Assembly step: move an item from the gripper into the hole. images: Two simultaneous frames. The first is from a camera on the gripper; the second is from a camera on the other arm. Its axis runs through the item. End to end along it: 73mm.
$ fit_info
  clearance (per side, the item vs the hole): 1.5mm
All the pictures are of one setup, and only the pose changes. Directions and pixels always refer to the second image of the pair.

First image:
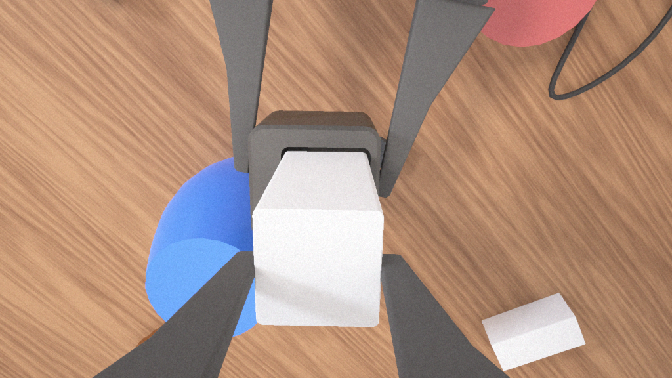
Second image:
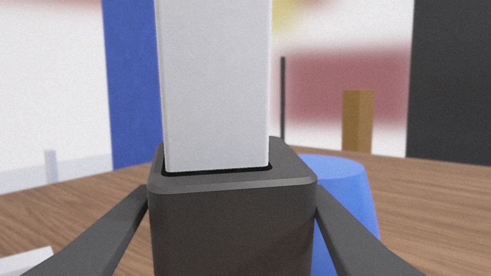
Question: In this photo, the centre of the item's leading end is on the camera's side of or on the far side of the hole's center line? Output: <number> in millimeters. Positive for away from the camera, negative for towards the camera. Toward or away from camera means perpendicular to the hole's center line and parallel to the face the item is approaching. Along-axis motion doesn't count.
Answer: 0.0

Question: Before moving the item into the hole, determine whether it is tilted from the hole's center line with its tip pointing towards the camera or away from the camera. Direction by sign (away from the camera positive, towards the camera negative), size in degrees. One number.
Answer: 0.0

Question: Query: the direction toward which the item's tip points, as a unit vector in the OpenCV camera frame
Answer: [0.00, 0.96, 0.28]

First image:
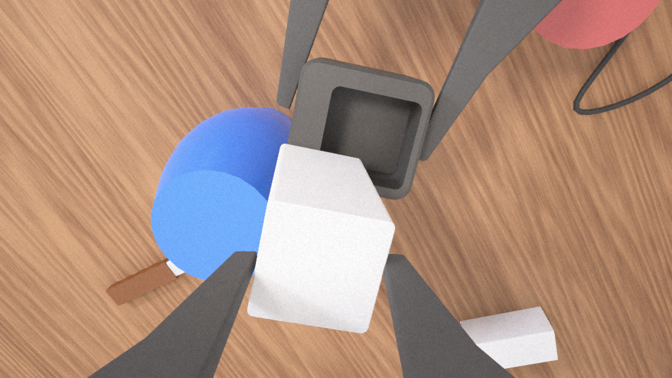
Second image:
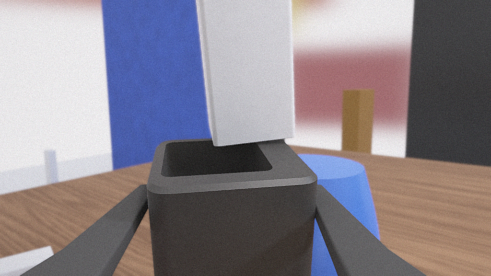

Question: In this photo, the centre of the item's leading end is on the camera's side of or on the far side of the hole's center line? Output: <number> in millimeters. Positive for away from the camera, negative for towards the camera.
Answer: 27.1

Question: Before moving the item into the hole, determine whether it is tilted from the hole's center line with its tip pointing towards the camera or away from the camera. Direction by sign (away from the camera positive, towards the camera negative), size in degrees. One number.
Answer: 0.9

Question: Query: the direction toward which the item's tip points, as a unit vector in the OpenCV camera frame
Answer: [0.07, 0.95, 0.29]

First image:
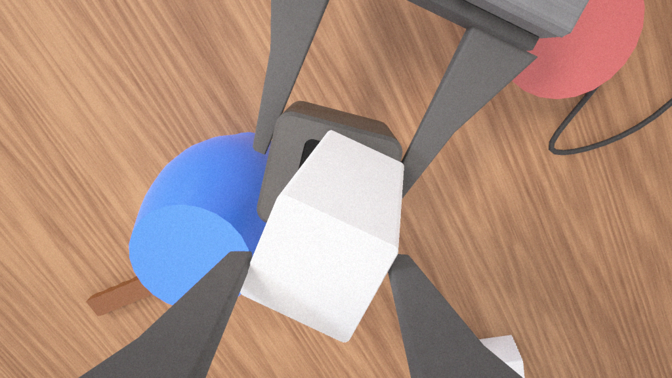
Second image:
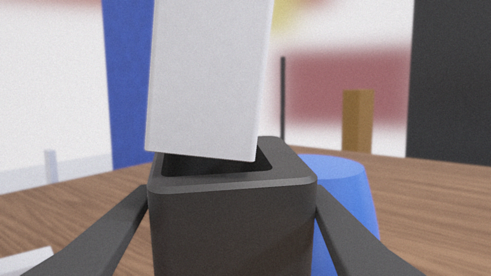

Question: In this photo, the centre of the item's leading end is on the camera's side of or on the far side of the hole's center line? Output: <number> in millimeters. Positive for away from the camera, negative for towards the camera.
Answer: -6.0

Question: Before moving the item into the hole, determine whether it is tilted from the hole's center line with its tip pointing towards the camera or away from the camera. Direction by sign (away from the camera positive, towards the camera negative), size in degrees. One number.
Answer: -6.8

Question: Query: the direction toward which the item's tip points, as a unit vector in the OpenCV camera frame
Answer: [-0.11, 0.98, 0.15]

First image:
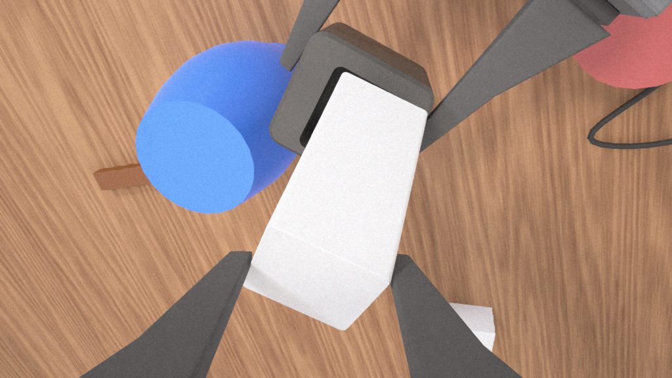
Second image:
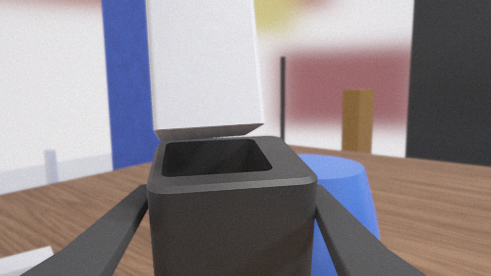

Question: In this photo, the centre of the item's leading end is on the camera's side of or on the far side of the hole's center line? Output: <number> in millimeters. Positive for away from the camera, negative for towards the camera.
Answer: -5.9

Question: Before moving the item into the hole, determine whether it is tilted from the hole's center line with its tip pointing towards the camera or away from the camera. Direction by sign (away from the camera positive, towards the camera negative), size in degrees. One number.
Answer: -22.4

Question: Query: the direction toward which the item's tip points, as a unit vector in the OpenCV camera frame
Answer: [0.09, 0.99, -0.10]

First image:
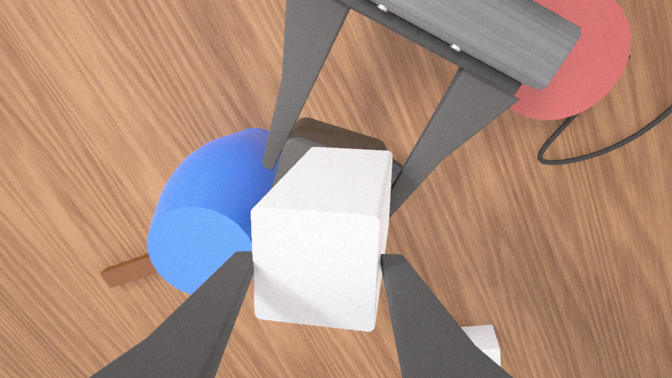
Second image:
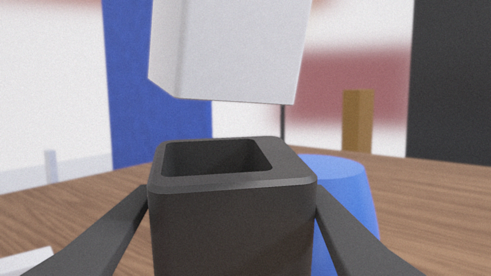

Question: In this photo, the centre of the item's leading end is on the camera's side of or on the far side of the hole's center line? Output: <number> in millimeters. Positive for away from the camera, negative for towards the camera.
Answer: -19.9

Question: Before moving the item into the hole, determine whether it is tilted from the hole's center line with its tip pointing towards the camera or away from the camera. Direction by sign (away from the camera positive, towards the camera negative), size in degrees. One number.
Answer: -1.0

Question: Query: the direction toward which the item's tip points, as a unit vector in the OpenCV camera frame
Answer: [-0.14, 0.96, 0.25]
